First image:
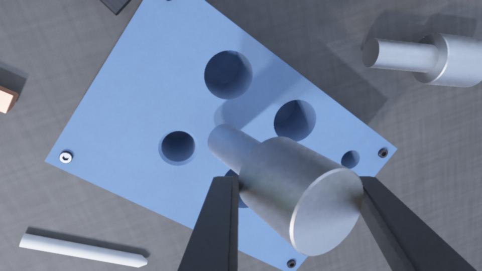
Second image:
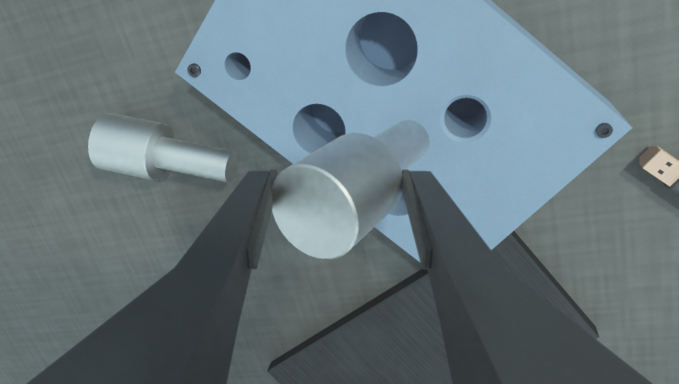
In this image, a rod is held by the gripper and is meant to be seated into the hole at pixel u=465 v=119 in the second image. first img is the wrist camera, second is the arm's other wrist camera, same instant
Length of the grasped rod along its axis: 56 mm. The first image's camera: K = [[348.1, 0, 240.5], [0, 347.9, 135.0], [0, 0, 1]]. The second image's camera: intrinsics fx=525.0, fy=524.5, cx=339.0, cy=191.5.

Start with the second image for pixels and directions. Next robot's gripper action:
Tilt the rod's rear end 17.7° right, pivoting on its tip. Shift the rod 16 mm right and 6 mm closer to the camera. Then slide it straight in.
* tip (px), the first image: (223, 140)
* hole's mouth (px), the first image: (178, 147)
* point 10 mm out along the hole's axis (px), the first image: (180, 158)
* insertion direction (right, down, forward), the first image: [-0.22, -0.36, 0.91]
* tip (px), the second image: (409, 140)
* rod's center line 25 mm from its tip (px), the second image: (373, 167)
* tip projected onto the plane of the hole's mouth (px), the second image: (412, 131)
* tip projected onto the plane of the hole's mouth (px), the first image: (219, 132)
